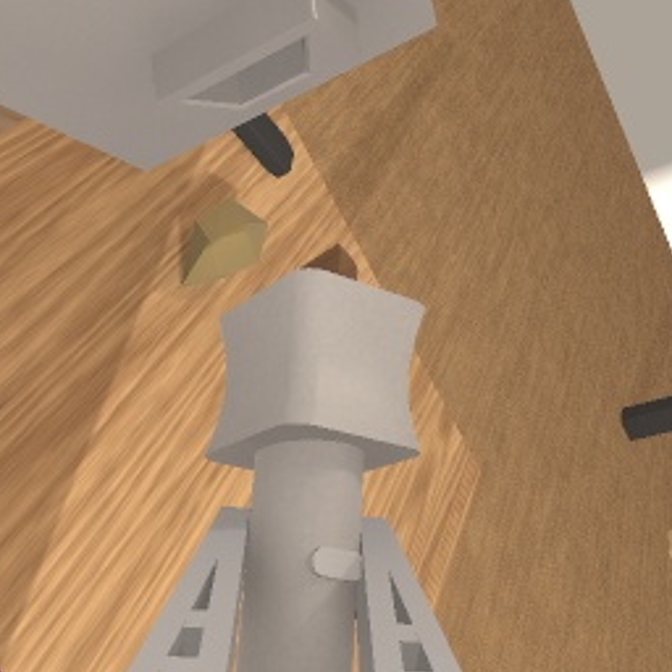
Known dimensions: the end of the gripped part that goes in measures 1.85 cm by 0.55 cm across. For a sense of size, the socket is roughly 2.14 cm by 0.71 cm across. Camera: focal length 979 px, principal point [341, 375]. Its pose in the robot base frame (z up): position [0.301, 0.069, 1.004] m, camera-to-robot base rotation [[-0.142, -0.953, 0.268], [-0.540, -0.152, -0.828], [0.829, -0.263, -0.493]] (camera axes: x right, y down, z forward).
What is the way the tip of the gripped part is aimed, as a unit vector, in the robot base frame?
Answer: [0.98, -0.16, 0.13]
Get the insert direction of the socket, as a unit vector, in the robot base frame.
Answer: [1.00, 0.00, 0.00]
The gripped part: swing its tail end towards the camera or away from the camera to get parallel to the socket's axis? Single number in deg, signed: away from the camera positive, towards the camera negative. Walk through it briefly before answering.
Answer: If it were straight, the gripped part would be seen about 68° from end-on
It's seen about 65° from end-on
Its tail end leans 68 - 65 = 3° towards the camera, so its tip points away from the camera
=> 3
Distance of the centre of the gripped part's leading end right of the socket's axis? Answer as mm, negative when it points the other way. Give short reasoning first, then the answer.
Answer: Tip at [322, 266], socket at [258, 81]
Gap along the axis ≈ 24.7 mm
Pushed straight in, it lands at [300, 120]
Its miss has a component of 35.8 px right
Scale that way ≈ 6.66 px/mm
Offset = 35.8 / 6.66 = 5.4 mm
=> 5.4
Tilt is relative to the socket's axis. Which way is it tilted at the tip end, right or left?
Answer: right
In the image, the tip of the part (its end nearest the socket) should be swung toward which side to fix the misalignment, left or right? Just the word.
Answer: left
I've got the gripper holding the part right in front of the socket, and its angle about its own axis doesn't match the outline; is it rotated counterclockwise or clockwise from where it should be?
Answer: It's rotated 23° counterclockwise from where it should be.
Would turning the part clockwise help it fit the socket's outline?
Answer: Yes.
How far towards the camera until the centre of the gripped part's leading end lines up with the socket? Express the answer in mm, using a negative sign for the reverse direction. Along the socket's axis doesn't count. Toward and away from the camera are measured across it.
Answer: 12.2
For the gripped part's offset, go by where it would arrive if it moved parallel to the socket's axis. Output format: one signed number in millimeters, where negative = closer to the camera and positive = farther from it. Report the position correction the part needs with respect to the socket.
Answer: -12.2
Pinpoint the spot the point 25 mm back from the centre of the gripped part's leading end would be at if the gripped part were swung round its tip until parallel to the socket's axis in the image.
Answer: [346, 428]
